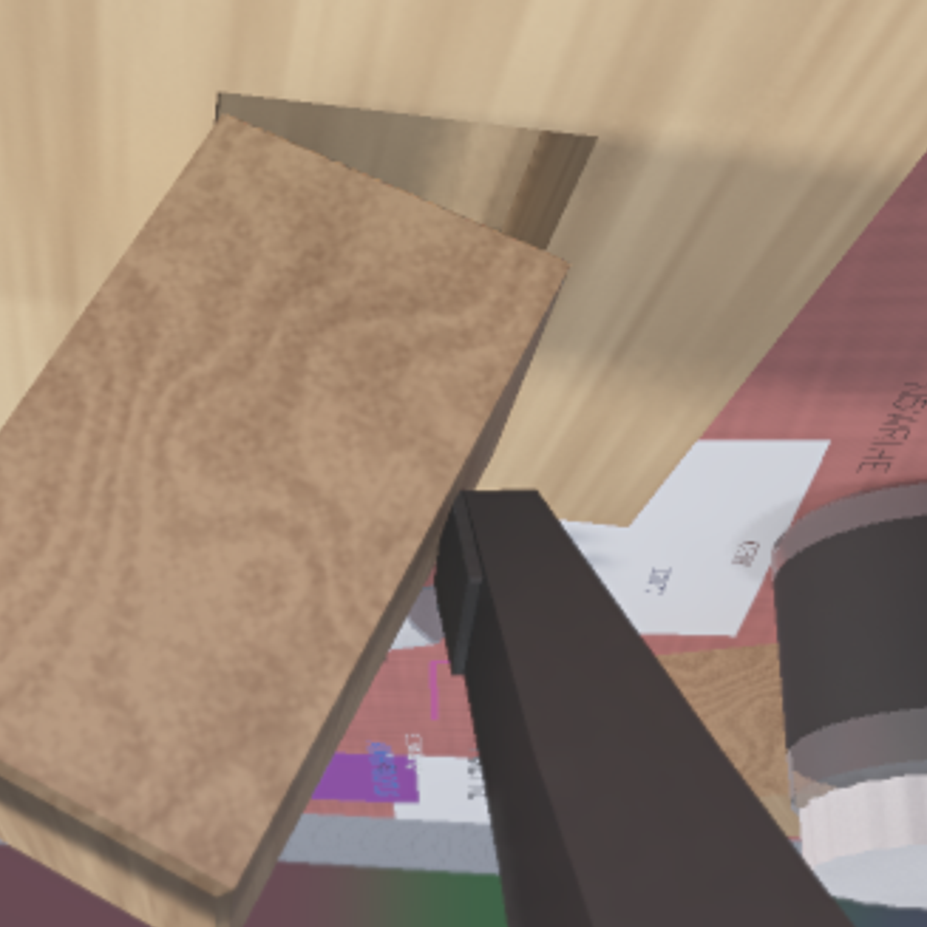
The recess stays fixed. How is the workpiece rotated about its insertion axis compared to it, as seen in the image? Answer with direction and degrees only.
counterclockwise 3 degrees
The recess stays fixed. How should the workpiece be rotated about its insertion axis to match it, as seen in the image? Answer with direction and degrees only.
clockwise 3 degrees
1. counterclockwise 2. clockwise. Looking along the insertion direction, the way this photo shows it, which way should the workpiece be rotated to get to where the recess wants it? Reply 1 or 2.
2
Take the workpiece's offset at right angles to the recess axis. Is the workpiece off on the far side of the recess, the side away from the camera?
No
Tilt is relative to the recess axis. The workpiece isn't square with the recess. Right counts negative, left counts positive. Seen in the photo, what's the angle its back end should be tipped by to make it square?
-23°
